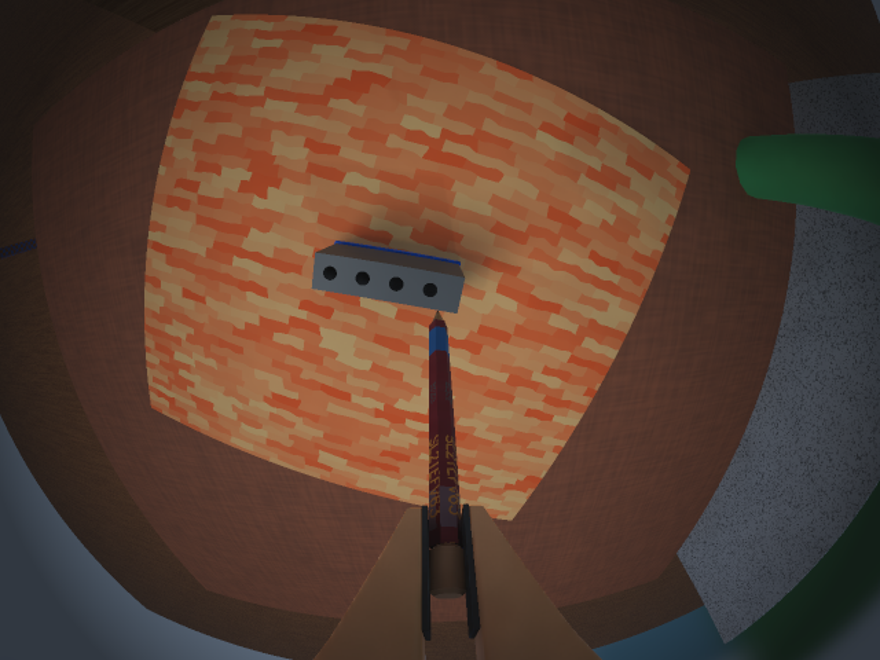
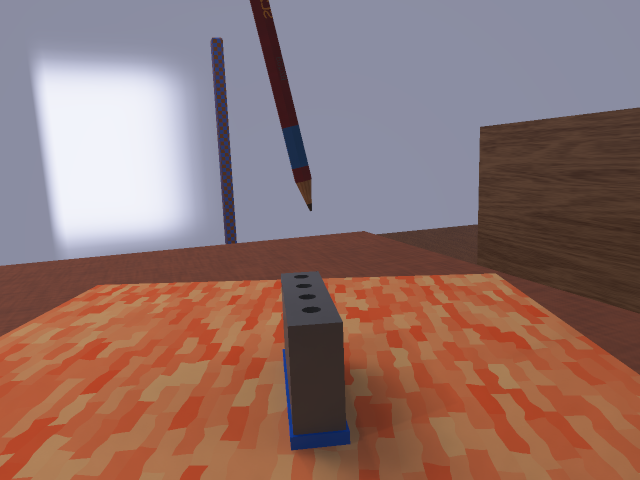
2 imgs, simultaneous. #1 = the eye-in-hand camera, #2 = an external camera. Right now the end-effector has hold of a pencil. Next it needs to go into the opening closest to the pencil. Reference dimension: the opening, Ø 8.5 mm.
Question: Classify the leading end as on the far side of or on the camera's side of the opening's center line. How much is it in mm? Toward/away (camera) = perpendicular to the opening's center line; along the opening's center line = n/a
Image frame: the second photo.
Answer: camera's side, 3 mm
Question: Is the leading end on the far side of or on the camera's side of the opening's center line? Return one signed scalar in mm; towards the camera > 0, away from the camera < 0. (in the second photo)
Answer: 3
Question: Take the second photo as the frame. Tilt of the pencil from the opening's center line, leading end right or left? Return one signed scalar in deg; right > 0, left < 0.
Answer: 11
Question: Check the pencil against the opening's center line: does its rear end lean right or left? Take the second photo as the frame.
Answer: left
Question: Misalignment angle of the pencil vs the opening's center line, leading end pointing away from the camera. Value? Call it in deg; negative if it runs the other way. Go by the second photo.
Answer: 3
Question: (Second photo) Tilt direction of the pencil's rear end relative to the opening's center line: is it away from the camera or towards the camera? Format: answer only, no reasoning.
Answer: towards
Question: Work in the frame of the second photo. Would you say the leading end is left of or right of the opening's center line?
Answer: right
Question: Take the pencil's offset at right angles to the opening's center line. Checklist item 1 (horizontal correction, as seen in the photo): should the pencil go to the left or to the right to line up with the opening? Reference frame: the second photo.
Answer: Left
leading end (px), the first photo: [437, 311]
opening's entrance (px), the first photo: [430, 290]
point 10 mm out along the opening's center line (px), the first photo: [430, 294]
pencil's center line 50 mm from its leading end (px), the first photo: [440, 384]
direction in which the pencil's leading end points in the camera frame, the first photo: [-0.02, -0.53, 0.85]
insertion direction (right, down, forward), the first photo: [-0.03, -0.35, 0.94]
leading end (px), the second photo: [310, 211]
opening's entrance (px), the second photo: [311, 309]
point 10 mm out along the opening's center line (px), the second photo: [310, 287]
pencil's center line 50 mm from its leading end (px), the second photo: [280, 87]
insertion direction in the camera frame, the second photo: [0.04, 0.98, 0.17]
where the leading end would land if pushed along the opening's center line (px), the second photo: [315, 311]
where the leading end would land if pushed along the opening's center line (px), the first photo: [436, 289]
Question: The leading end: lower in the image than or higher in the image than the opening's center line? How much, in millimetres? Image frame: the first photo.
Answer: higher, 1 mm
